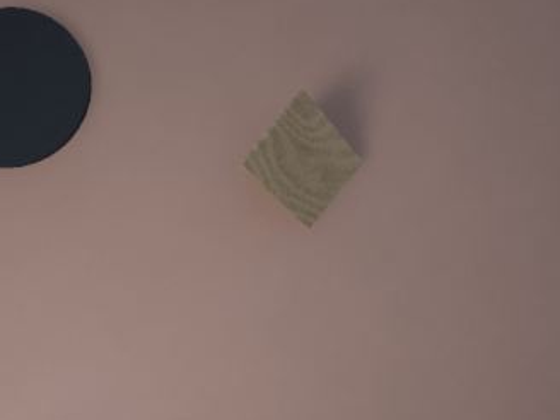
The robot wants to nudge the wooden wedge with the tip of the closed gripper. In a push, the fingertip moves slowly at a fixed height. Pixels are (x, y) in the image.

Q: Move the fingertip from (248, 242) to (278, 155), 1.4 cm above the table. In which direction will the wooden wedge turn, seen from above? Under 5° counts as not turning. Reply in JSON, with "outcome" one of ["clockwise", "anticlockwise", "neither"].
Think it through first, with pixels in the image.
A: In the image, it goes mostly up.
The center of mass is at (295, 158).
The push's line passes left of the center of mass.
Pushing up, left of the center of mass, turns it clockwise.
Answer: {"outcome": "clockwise"}
